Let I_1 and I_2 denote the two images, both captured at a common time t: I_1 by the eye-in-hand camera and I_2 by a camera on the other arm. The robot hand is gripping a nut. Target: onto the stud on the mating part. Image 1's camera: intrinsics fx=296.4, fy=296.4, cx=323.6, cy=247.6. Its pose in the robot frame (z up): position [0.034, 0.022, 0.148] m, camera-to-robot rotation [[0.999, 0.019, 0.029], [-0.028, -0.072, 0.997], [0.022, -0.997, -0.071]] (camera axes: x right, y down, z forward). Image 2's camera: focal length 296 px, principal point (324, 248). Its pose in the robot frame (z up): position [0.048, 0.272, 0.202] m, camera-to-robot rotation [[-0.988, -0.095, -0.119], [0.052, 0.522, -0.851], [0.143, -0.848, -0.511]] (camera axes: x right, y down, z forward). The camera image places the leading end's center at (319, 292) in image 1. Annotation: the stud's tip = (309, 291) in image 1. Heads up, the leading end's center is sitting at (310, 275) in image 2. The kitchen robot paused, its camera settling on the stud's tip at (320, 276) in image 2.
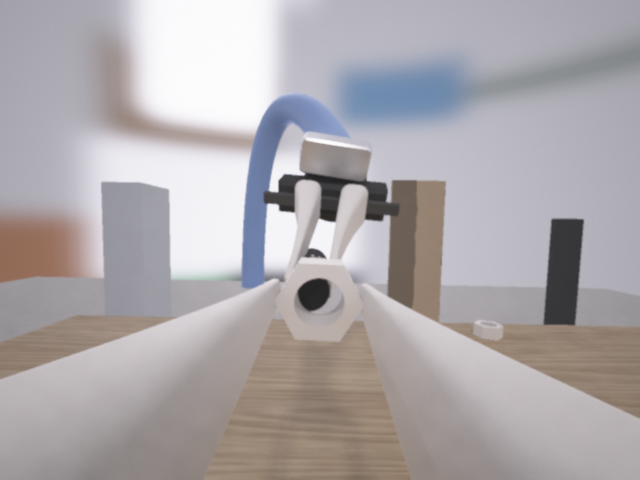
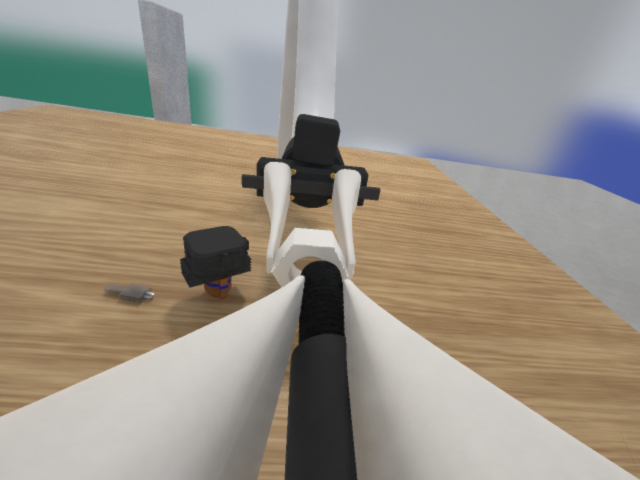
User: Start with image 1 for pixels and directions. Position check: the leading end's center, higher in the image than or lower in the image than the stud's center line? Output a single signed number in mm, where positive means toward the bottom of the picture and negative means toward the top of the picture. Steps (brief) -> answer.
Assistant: Leading end at (319, 292), stud at (309, 291)
Gap along the axis ≈ 0.7 mm
Pushed straight on, it lands at (319, 292)
Its miss has a component of 0.4 px toward the bottom of the picture
Scale that way ≈ 2.1 px/mm
Offset = 0.4 / 2.1 = 0.2 mm
=> 0.2
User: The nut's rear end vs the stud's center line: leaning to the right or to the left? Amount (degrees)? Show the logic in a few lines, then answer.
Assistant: Leading end at (319, 292)
10 mm back along its center line: (319, 298)
If it were straight, that would be at (320, 297)
The difference has a component of 0.6 px to the left
At about 2.31 px/mm, that's 0.6 / 2.31 = 0.3 mm
Its rear end leans asin(0.3 / 10) = 2° that way, so its leading end points to the right
=> Left, 2°
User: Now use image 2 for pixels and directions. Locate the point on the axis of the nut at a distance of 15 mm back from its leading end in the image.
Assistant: (310, 258)
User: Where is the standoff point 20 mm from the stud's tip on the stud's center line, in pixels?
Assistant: (318, 254)
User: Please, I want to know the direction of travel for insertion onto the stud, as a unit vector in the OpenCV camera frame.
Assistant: [0.05, 0.51, -0.86]
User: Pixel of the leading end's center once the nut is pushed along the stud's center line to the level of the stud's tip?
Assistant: (310, 275)
